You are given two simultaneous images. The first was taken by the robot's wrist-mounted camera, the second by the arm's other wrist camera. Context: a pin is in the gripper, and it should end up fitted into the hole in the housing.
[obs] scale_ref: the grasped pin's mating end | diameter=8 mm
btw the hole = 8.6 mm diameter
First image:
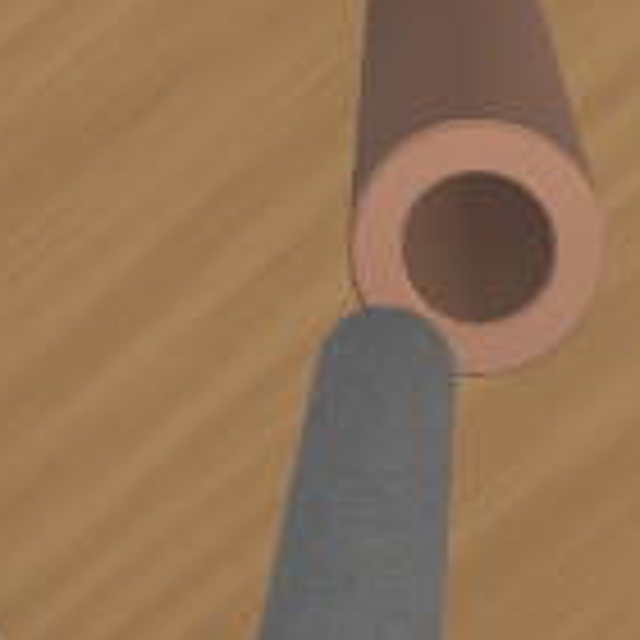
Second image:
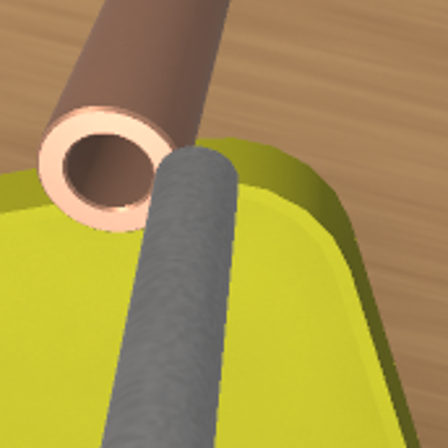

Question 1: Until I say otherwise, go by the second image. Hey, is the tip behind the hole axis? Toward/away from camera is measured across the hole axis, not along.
No

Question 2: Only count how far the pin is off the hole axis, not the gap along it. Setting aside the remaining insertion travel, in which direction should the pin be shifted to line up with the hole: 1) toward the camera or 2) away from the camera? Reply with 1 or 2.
2

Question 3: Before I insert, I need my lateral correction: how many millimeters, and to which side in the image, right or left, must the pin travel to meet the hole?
8 mm, left

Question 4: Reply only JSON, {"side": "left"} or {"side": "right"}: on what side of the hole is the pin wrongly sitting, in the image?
{"side": "right"}

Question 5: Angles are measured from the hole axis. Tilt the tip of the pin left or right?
Right

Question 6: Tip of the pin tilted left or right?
Left

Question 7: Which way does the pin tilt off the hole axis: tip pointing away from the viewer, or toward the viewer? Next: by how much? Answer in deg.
Toward, 1°
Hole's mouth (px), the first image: (477, 250)
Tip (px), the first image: (386, 374)
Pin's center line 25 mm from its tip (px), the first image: (353, 621)
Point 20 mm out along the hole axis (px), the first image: (492, 402)
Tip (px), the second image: (197, 180)
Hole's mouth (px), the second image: (108, 173)
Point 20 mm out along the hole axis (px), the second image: (57, 319)
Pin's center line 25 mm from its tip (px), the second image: (166, 385)
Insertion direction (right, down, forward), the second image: [0.14, -0.39, 0.91]
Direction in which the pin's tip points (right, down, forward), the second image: [0.10, -0.42, 0.90]
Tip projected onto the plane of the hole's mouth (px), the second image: (197, 178)
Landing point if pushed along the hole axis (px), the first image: (386, 372)

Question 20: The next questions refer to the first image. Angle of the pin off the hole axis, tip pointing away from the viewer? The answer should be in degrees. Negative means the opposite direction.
-1

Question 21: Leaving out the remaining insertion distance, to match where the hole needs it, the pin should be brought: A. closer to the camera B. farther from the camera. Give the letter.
A

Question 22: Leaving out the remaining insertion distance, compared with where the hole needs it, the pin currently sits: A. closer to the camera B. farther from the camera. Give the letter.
B
